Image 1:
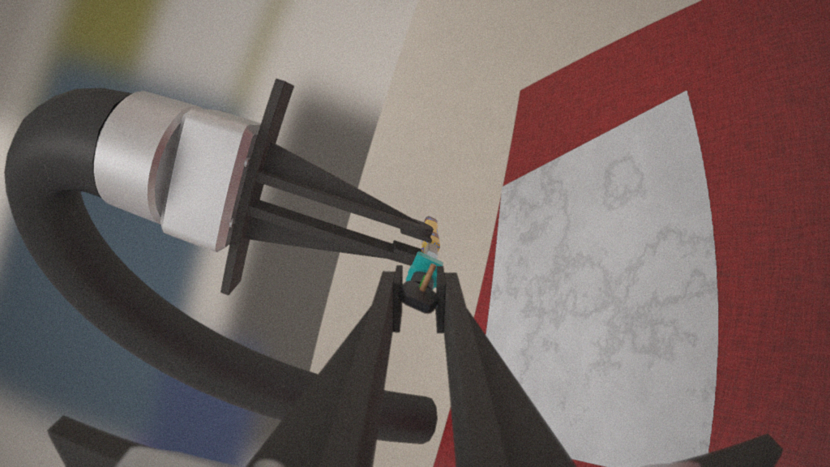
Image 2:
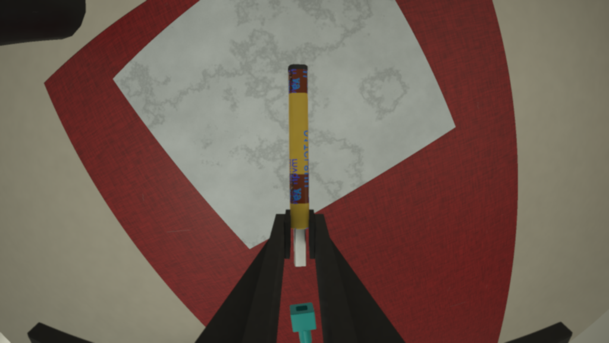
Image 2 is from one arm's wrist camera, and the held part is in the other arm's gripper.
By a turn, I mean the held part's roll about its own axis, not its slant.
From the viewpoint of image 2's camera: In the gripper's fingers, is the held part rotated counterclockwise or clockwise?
Counterclockwise

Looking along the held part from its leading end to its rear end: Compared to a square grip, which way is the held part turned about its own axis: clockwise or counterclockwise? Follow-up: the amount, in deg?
Counterclockwise, 23 degrees

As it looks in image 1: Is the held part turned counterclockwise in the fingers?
No

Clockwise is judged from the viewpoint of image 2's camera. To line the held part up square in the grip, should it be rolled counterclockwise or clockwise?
Clockwise
